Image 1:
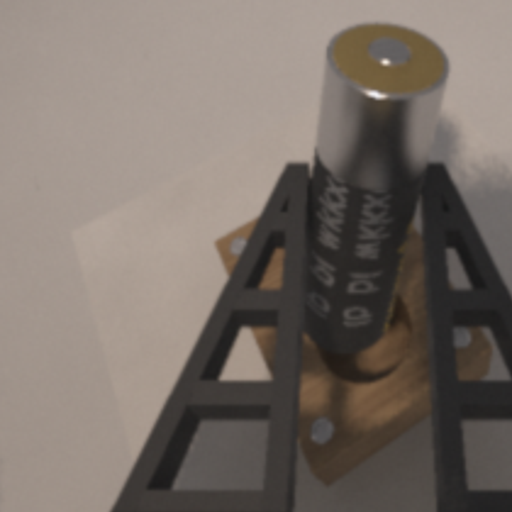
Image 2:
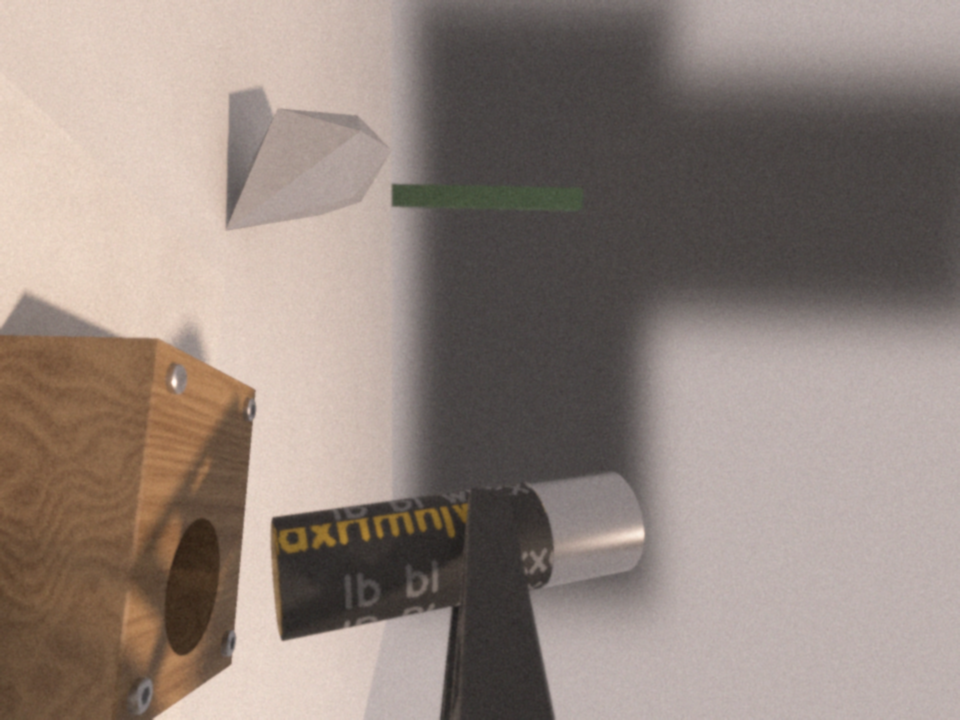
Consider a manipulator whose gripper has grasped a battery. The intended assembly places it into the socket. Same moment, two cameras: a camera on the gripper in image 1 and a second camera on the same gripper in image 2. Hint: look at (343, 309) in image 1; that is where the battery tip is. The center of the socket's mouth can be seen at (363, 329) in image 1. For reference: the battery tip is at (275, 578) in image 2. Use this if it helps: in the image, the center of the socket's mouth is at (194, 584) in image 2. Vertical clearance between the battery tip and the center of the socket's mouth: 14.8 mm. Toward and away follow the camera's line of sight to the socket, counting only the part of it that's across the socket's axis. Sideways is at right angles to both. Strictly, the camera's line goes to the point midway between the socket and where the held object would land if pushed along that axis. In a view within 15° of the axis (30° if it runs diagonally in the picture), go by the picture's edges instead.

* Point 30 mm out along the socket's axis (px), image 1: (349, 285)
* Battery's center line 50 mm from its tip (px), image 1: (373, 143)
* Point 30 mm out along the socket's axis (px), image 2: (363, 586)
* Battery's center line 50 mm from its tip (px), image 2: (532, 534)
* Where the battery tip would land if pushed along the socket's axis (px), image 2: (190, 576)
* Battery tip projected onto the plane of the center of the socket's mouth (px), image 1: (350, 328)
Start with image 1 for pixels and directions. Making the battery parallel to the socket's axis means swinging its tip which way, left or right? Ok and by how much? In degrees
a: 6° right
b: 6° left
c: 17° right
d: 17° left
c
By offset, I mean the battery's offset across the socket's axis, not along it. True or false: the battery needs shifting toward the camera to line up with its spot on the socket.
True
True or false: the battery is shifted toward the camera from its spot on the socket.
False
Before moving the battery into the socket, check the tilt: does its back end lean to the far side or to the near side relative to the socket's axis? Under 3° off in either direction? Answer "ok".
Far side
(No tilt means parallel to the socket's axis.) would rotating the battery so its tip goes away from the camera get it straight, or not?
yes
